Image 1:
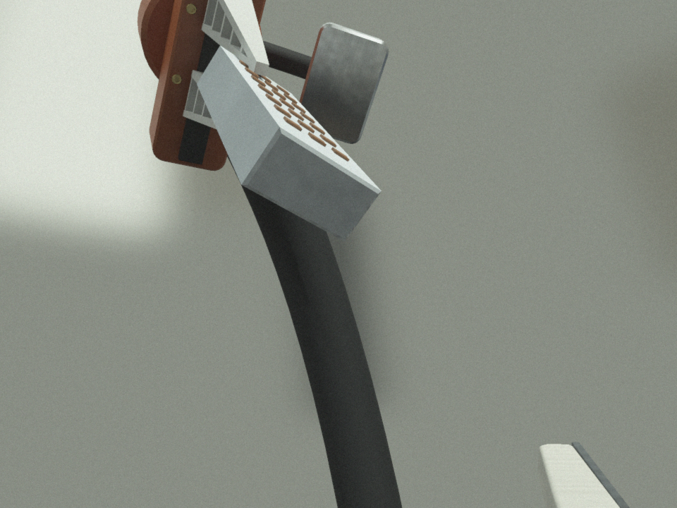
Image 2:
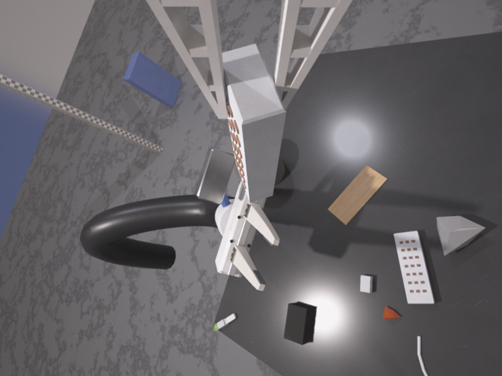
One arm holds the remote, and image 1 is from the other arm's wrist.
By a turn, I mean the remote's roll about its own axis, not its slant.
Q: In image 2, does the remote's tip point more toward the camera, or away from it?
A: away

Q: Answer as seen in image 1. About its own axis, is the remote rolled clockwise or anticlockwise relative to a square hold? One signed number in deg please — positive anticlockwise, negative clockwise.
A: -18.1

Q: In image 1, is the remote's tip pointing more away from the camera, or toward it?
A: toward

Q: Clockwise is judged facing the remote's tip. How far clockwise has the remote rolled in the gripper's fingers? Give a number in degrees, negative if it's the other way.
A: +18.1
